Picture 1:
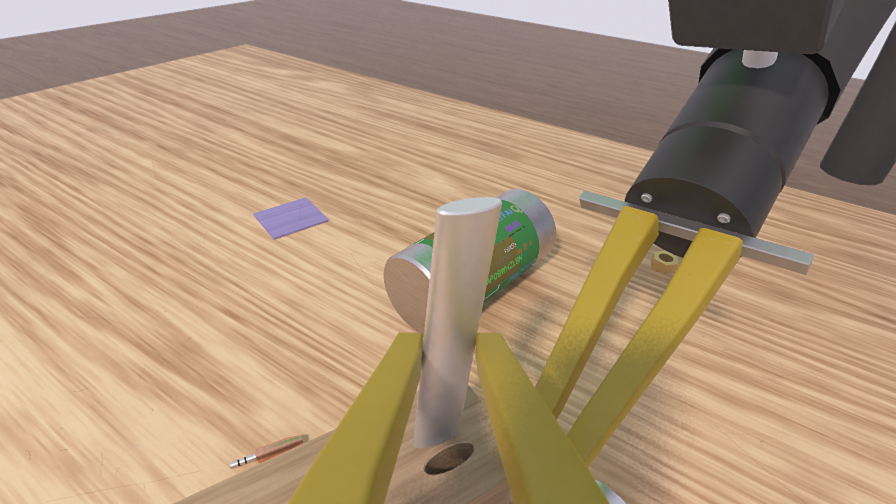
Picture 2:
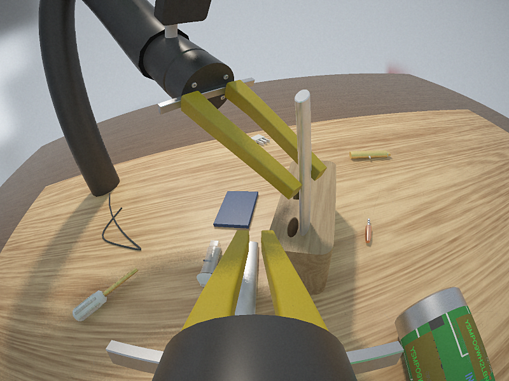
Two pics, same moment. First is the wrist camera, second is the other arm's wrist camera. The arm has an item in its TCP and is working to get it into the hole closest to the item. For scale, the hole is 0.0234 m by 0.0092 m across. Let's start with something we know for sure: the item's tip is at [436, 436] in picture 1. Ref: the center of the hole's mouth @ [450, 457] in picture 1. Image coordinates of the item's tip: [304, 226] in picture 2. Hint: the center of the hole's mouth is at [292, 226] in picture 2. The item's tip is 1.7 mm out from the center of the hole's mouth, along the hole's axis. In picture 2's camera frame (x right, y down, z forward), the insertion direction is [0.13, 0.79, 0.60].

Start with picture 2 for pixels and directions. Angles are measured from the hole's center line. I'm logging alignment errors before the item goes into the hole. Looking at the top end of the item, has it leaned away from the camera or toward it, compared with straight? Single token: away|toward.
toward
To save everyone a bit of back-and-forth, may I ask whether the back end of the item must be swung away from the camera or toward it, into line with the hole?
Away
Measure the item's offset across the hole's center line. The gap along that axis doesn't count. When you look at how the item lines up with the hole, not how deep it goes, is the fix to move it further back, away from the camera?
Yes
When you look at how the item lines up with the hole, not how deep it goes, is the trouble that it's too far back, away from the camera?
No
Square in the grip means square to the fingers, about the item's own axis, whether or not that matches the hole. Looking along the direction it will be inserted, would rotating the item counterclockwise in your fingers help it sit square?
No
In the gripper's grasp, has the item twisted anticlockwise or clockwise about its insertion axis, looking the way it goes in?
Anticlockwise
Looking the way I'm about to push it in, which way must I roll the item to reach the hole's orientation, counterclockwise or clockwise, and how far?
Counterclockwise, 3°.
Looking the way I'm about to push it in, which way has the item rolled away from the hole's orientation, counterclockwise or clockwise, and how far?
Clockwise, 3°.
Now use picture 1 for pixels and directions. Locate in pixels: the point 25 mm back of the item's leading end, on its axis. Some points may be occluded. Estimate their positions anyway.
[442, 398]
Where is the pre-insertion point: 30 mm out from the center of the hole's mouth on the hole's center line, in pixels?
[453, 414]
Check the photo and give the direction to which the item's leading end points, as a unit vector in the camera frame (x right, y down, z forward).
[-0.10, 0.82, 0.56]
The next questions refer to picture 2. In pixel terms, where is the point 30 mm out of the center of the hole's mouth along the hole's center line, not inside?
[292, 200]
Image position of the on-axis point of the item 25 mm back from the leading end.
[305, 205]
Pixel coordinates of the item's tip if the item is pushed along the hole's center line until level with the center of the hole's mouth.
[304, 227]
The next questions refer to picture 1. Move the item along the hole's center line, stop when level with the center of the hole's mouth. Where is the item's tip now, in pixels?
[436, 438]
